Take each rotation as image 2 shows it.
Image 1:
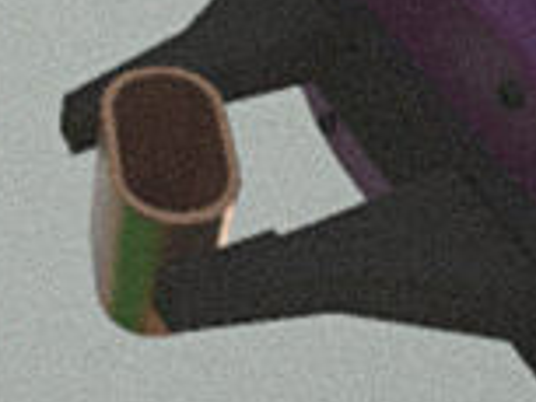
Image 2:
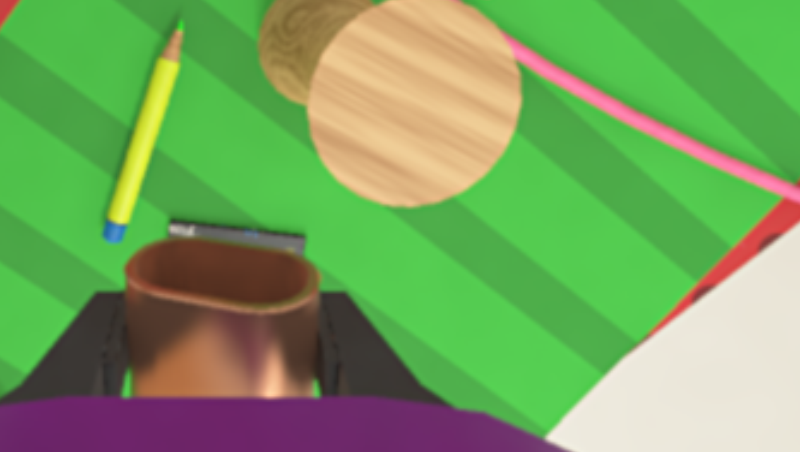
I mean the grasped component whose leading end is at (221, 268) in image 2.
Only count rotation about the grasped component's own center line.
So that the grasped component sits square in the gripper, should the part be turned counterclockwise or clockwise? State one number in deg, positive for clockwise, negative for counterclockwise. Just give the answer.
-19
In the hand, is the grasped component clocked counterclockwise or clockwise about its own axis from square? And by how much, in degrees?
19° clockwise
